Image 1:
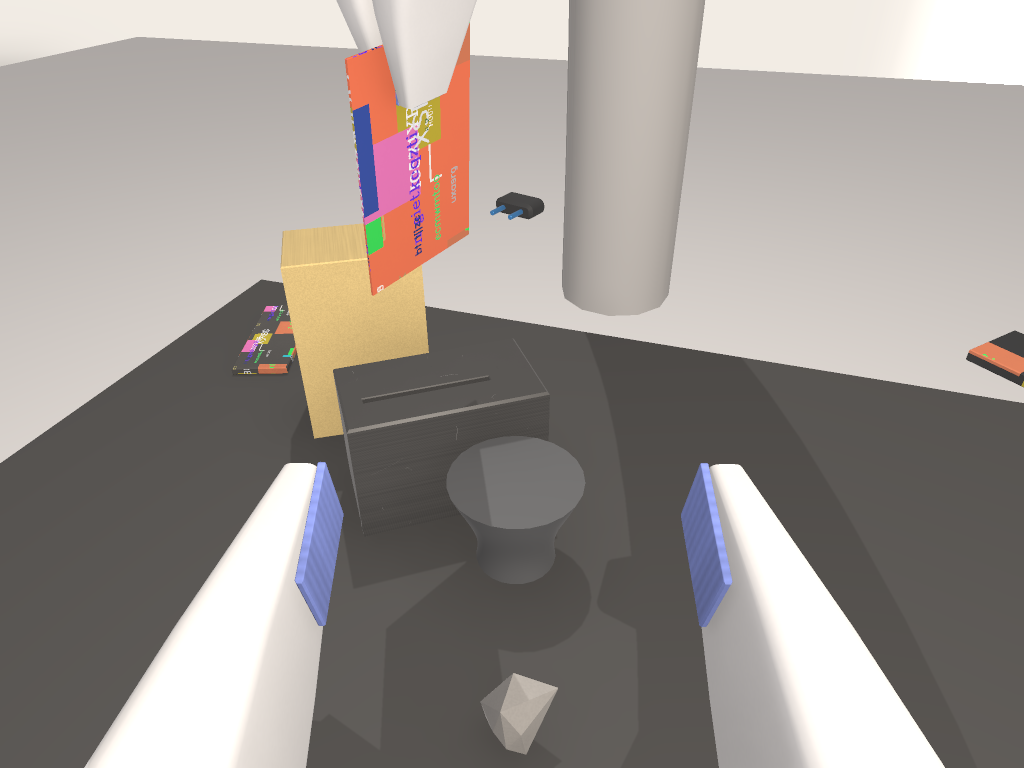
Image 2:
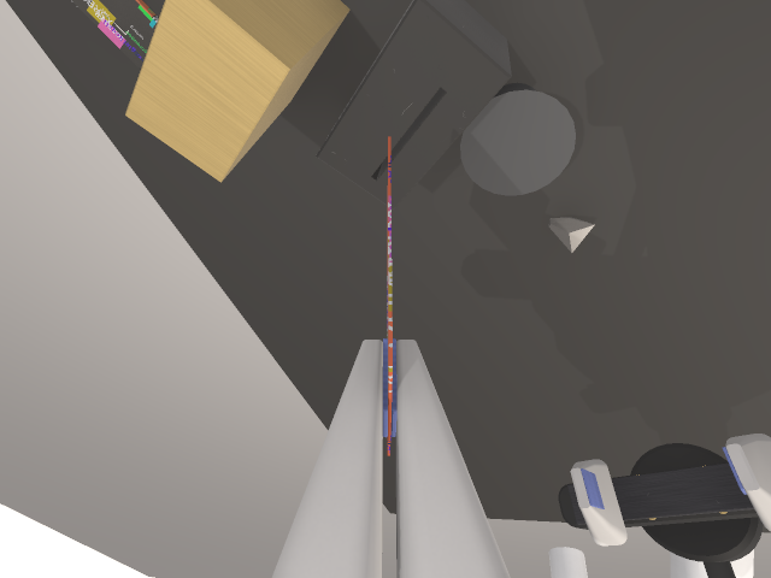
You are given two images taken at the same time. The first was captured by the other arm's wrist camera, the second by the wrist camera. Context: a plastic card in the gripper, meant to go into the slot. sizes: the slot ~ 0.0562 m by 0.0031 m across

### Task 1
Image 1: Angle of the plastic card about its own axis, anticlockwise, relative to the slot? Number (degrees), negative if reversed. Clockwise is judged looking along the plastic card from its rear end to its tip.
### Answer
+34

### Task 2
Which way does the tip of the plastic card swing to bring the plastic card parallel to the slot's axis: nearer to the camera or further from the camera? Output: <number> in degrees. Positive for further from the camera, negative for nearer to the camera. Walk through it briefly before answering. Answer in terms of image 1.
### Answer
If it were straight, the plastic card would be seen about 66° from end-on
It's seen about 54° from end-on
Its rear end leans 66 - 54 = 12° nearer to the camera, so its tip points further from the camera
So: -12

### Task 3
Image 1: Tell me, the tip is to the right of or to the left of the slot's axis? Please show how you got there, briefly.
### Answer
Tip at [422, 263], slot at [427, 389]
Gap along the axis ≈ 59.1 mm
Pushed straight in, it lands at [432, 388]
Its miss has a component of 5.5 px to the right
Scale that way ≈ 2.31 px/mm
Offset = 5.5 / 2.31 = 2.4 mm
So: Right
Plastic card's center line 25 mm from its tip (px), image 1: [420, 207]
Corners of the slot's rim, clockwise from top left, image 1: [362, 398], [488, 375], [490, 379], [363, 402]
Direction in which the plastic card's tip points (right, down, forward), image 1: [-0.04, 0.71, 0.71]
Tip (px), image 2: [388, 201]
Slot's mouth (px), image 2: [405, 138]
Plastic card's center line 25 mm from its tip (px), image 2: [388, 248]
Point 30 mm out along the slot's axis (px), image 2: [396, 168]
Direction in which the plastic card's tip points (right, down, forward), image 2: [0.00, -0.77, 0.63]
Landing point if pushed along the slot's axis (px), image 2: [408, 134]

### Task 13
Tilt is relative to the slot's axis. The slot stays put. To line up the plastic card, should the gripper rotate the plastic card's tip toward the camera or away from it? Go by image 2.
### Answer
Rotate the tip 5° away from the camera.

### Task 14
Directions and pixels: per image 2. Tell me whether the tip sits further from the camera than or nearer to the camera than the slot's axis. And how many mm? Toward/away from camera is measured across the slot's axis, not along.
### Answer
2.3 mm nearer

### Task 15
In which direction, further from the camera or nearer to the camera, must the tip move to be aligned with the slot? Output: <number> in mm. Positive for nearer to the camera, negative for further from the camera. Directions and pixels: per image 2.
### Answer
-2.3
